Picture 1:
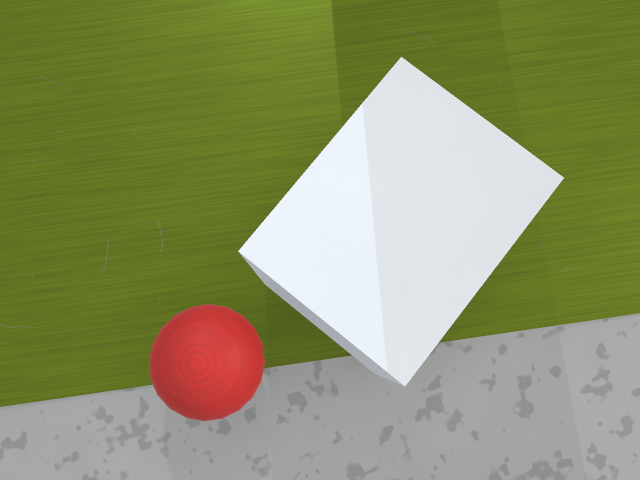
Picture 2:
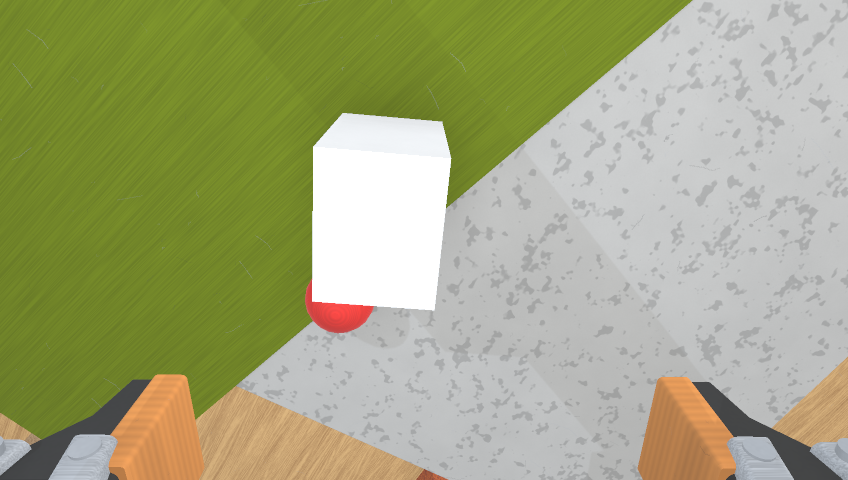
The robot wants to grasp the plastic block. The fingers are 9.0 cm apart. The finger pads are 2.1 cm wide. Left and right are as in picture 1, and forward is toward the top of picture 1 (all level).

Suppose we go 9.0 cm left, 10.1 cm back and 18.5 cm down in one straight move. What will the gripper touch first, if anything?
Nothing
